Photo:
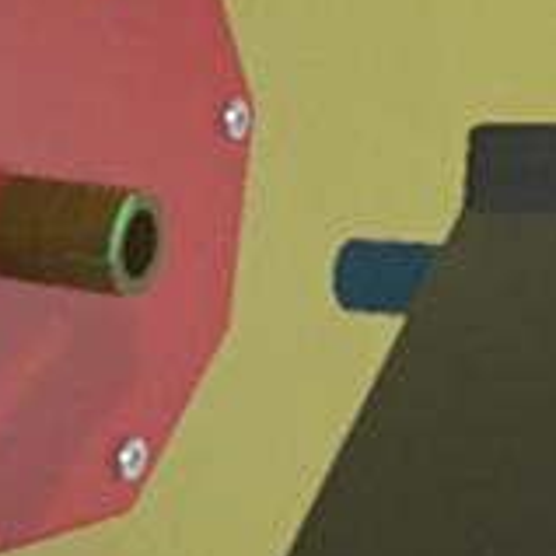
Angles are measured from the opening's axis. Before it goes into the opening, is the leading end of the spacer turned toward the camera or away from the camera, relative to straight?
away

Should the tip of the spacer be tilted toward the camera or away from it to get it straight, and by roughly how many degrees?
Toward the camera, 10°

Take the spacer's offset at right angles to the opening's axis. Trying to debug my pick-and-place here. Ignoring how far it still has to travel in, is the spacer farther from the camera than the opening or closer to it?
Closer

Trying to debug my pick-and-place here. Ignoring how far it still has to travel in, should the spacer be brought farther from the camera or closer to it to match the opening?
Farther
